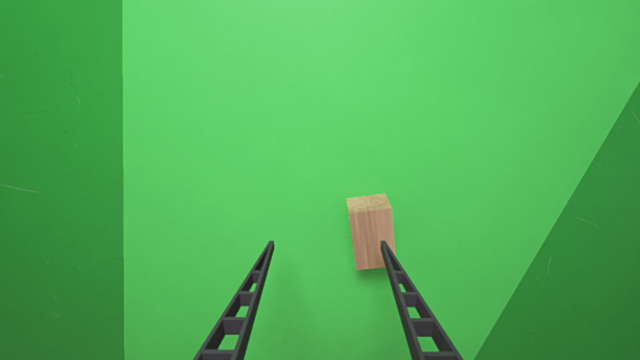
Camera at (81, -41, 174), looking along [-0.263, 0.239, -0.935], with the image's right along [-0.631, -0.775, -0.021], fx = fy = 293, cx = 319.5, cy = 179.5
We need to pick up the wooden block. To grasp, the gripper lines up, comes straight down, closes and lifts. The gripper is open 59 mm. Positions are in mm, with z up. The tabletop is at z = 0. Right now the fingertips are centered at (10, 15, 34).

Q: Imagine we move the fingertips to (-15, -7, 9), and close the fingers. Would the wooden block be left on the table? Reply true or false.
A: false
